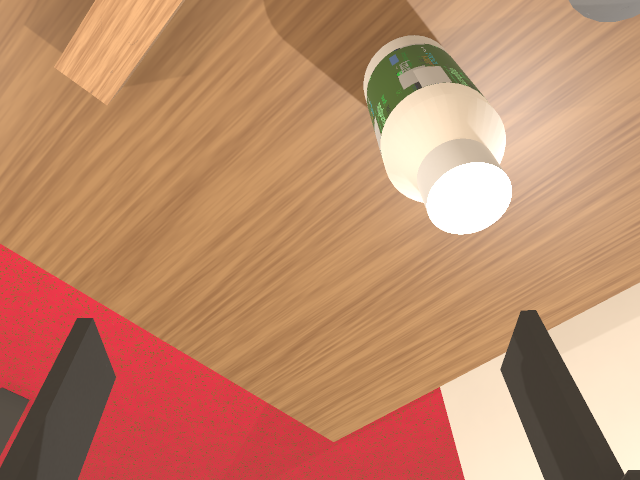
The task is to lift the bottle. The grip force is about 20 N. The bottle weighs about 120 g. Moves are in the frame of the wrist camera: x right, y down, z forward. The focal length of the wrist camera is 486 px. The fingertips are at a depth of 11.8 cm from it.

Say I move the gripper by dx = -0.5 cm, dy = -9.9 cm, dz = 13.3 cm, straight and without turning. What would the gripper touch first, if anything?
The bottle
